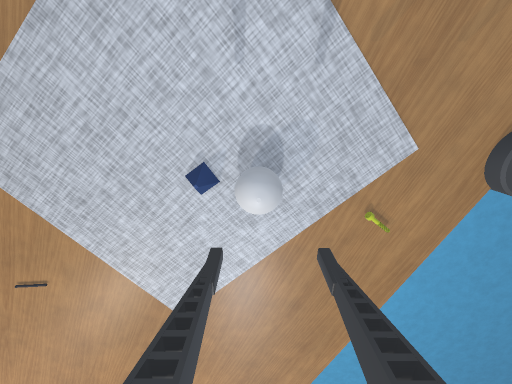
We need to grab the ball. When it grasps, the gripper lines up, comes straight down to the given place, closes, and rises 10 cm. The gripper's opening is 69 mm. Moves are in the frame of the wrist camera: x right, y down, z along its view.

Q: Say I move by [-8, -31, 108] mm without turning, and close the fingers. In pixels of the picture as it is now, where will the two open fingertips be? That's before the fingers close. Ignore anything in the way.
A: [230, 202] and [285, 203]

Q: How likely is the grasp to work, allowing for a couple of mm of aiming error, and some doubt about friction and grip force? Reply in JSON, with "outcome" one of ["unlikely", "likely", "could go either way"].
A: {"outcome": "could go either way"}
